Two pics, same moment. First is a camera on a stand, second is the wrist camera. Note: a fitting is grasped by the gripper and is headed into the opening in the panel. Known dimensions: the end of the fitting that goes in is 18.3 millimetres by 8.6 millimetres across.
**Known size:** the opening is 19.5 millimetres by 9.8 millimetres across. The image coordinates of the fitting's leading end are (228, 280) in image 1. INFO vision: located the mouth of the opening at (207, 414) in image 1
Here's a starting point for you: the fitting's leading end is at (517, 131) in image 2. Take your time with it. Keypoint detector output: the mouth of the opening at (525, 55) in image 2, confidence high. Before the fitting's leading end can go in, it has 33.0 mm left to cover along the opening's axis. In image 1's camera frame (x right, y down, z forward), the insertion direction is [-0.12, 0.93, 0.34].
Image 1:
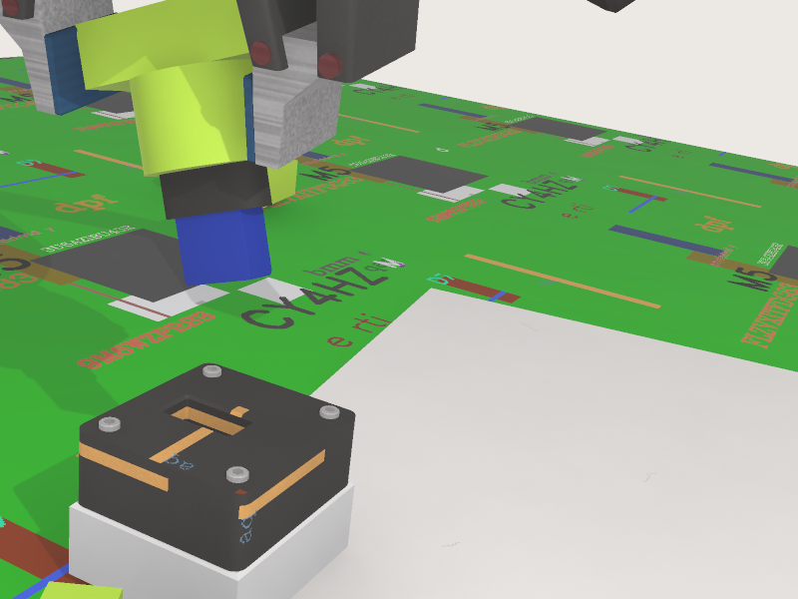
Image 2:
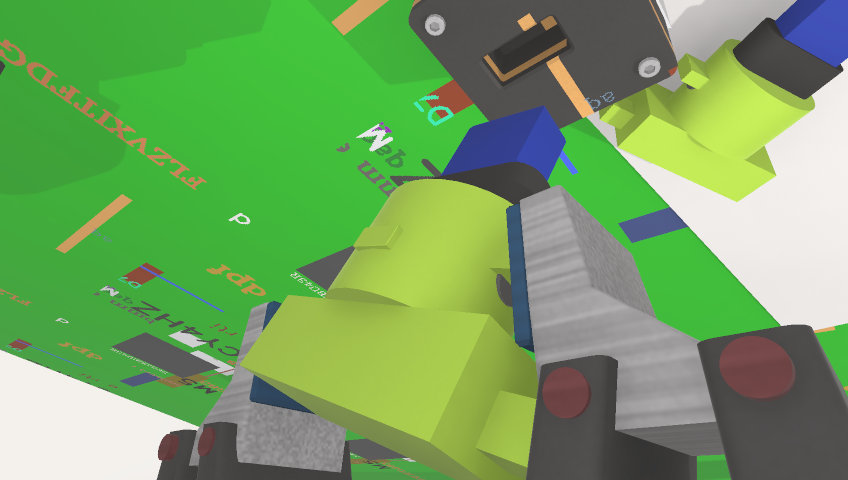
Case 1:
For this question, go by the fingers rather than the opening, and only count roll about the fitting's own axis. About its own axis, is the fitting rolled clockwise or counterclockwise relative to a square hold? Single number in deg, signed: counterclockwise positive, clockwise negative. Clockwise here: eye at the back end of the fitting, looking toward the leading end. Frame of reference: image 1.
-1.1

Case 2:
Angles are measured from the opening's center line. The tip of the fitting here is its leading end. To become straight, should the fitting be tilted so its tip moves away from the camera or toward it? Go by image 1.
It should be tilted so its tip moves away from the camera.

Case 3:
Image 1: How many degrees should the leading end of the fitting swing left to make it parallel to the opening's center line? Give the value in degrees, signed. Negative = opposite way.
11.9

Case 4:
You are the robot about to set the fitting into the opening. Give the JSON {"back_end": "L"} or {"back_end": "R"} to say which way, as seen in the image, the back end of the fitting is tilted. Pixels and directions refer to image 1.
{"back_end": "L"}

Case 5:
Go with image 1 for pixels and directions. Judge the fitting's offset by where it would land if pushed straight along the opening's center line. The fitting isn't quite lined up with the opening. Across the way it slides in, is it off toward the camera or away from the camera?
away
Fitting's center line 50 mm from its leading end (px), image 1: (195, 57)
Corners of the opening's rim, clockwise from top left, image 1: (161, 409), (187, 395), (253, 419), (228, 435)
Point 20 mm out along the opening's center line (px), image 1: (212, 336)
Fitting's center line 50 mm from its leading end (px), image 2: (394, 355)
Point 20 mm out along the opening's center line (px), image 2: (522, 106)
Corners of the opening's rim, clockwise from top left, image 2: (480, 60), (551, 16), (572, 49), (502, 89)
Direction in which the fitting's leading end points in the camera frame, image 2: [0.46, -0.78, 0.44]
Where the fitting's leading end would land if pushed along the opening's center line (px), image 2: (521, 41)
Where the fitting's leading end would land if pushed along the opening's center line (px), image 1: (220, 410)

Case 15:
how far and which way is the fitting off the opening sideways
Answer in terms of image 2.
0.9 mm left

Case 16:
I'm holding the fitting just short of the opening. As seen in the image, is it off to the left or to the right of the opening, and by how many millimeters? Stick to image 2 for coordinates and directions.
To the left, 0.9 mm
